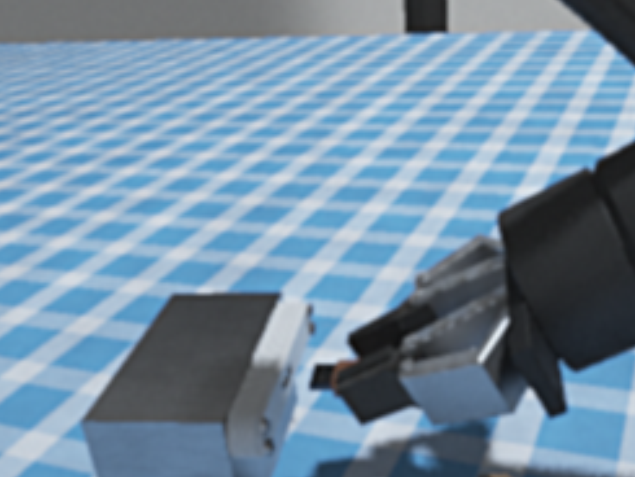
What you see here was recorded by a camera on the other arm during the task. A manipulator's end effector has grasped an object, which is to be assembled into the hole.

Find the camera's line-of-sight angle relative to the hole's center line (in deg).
76
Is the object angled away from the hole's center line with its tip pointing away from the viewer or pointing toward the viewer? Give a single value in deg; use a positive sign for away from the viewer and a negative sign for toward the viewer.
-1
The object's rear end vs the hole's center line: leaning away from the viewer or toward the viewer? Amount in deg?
1 degree away
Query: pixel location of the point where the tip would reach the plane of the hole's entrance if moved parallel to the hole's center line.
[287, 378]
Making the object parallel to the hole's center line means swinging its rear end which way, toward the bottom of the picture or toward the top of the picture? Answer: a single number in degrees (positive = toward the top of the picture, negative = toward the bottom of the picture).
-1
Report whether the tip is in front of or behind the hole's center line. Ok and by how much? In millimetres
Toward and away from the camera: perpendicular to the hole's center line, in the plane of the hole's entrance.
Can't tell exactly from this view: somewhere between 7 mm in front and 10 mm behind. I'd look again from closer, or from another side.
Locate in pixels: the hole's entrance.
[287, 377]
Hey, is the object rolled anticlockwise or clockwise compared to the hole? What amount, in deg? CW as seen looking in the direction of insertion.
Unclear from this view: somewhere between 15 degrees clockwise and 17 degrees anticlockwise. I'd look again from closer, or from another side.
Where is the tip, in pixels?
[311, 378]
